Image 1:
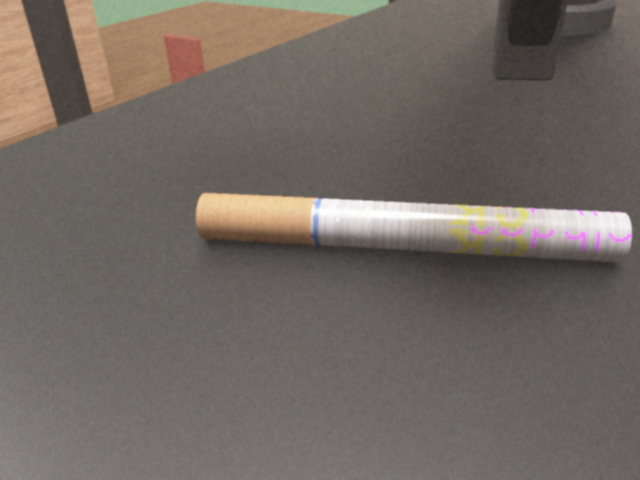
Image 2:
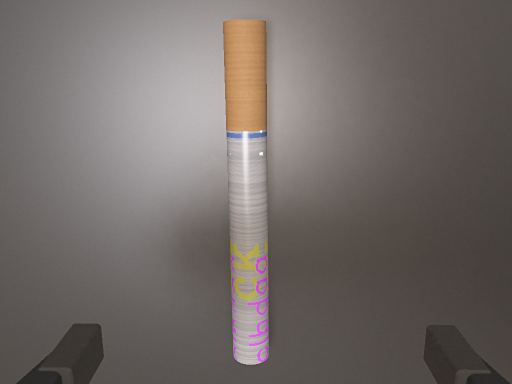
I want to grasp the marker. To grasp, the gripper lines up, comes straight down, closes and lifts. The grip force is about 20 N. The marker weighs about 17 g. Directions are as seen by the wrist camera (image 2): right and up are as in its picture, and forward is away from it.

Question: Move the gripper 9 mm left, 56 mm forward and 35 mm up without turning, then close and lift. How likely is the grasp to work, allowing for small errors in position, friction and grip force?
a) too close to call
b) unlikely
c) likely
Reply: a

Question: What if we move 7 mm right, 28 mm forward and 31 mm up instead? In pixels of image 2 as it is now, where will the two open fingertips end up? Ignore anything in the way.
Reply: [150, 227] and [414, 227]

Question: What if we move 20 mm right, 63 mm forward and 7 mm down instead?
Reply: [200, 310] and [418, 311]
